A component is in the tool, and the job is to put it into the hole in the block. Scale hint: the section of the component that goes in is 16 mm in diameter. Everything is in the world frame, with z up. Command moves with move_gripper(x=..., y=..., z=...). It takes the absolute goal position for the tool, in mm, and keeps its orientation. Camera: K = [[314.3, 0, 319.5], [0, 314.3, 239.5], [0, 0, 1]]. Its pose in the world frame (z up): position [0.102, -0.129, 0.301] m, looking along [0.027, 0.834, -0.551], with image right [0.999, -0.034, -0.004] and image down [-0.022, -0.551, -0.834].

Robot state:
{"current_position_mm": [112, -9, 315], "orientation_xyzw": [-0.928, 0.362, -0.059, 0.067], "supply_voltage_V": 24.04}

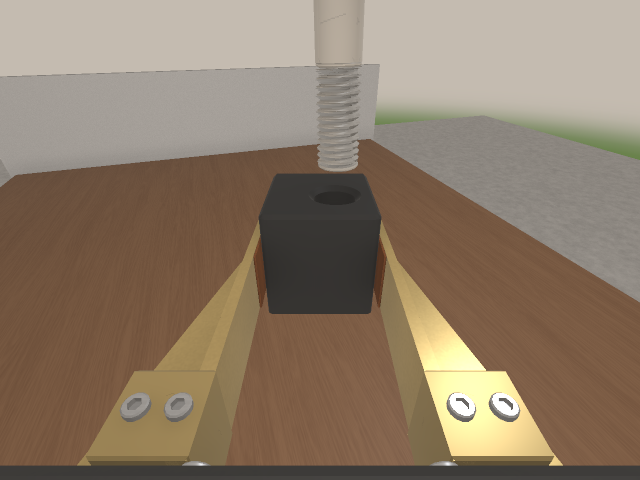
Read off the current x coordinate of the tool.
112

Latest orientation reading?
[-0.928, 0.362, -0.059, 0.067]

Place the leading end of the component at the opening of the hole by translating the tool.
move_gripper(x=111, y=-15, z=305)
